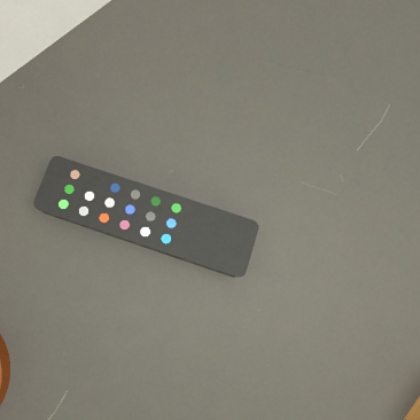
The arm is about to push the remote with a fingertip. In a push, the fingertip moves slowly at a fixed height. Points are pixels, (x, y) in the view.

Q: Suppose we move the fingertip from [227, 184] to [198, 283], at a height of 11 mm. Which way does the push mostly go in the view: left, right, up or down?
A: down

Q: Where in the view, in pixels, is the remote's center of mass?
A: [145, 216]

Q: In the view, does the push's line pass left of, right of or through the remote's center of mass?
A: Right of it

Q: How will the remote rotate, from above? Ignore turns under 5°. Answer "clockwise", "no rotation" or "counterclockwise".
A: clockwise
